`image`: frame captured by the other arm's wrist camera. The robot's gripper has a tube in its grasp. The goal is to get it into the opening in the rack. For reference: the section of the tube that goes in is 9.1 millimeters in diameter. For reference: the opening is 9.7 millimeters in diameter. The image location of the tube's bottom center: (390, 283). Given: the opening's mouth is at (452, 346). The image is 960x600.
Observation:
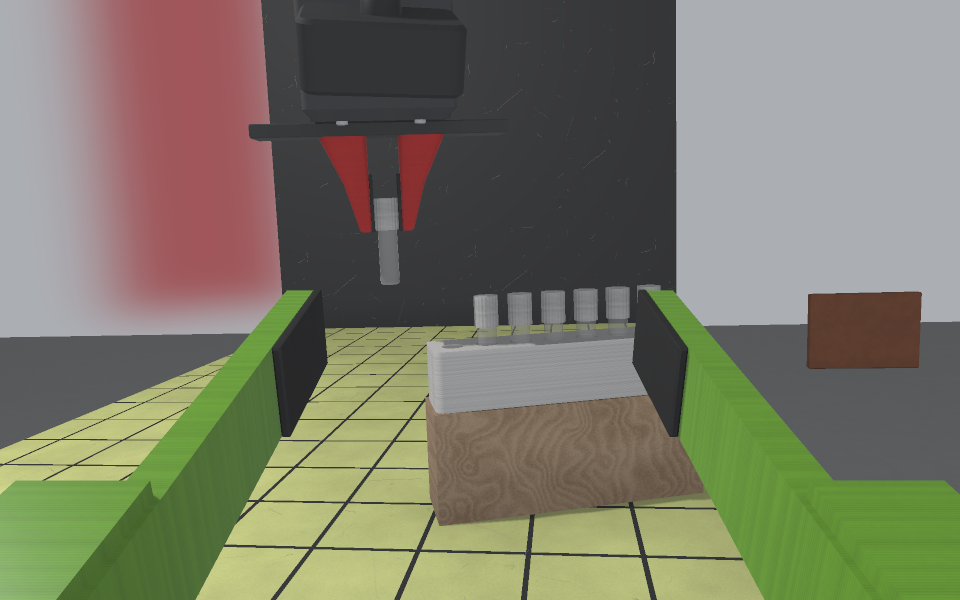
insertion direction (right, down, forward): [0.04, 0.99, 0.12]
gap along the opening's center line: 0.029 m

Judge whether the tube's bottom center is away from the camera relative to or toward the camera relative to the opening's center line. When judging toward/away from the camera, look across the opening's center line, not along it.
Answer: away
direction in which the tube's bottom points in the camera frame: [0.03, 0.98, 0.18]
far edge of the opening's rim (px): (452, 344)
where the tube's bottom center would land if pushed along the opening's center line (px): (393, 343)
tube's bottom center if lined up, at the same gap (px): (450, 284)

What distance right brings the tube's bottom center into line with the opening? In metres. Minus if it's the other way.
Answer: 0.028

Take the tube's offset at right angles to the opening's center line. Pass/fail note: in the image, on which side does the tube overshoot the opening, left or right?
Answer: Left
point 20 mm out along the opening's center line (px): (451, 303)
